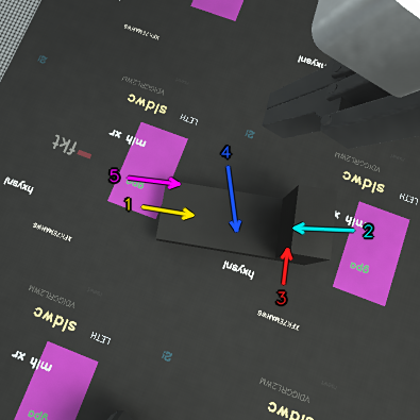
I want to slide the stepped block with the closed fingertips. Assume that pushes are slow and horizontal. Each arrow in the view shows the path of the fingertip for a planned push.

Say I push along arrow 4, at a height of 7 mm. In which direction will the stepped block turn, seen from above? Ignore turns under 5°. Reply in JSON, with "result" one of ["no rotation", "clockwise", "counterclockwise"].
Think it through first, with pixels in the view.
The push goes from [228, 167] to [236, 230].
In the view, it goes mostly down.
The center of mass is at [262, 224].
The push's line passes left of the center of mass.
Pushing down, left of the center of mass, turns it counterclockwise.
Answer: {"result": "counterclockwise"}
